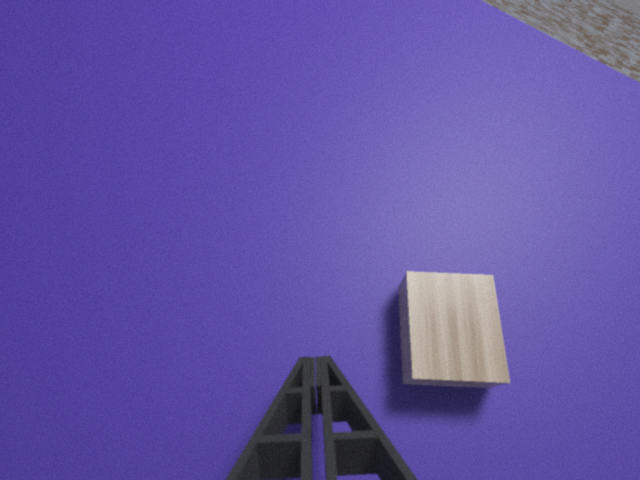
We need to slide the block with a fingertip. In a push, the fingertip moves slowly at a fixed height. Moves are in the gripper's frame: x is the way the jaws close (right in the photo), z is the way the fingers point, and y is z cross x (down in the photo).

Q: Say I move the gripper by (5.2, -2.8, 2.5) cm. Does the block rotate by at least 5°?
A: Yes
